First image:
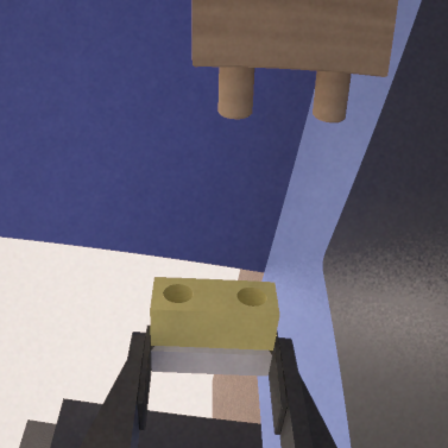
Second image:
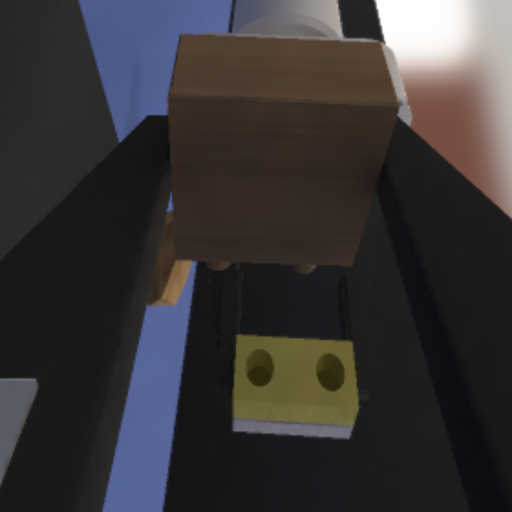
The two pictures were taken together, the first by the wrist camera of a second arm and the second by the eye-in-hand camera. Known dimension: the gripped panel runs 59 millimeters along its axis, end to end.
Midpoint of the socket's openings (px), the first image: [215, 294]
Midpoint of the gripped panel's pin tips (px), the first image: [282, 115]
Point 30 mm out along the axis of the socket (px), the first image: [223, 188]
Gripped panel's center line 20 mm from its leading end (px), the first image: [290, 17]
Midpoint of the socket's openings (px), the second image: [295, 369]
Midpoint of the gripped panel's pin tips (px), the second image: [260, 256]
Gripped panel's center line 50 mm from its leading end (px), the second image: [278, 104]
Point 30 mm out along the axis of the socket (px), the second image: [302, 316]
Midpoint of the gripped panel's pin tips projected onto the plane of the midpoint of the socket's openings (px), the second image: [256, 351]
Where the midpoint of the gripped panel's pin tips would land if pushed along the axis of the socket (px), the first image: [256, 305]
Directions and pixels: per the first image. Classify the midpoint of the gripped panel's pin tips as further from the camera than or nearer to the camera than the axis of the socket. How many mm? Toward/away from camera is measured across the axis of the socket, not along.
Nearer, 2 mm
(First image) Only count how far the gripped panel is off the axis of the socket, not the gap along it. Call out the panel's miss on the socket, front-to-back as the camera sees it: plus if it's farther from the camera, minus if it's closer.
-2 mm
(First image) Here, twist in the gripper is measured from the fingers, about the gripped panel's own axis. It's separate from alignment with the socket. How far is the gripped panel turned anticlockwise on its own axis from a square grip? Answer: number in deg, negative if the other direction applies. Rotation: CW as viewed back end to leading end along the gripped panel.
0
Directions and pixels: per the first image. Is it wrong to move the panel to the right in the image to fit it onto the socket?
Yes
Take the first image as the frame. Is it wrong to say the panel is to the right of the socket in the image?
No
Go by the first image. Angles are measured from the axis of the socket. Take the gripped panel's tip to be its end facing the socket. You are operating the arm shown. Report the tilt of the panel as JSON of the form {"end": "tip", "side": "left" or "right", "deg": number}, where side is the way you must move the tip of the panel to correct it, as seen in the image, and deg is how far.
{"end": "tip", "side": "left", "deg": 2}
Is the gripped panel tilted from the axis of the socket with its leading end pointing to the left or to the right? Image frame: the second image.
Left
